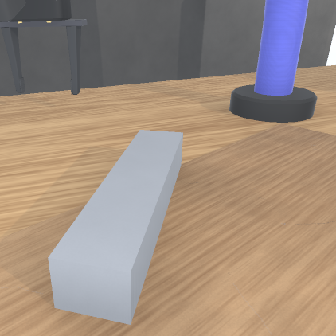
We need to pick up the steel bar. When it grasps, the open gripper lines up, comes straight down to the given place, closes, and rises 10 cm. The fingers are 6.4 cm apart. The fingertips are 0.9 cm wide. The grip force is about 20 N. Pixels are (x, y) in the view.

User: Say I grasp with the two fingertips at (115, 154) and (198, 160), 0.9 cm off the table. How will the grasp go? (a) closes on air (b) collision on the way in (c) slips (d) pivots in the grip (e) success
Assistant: d
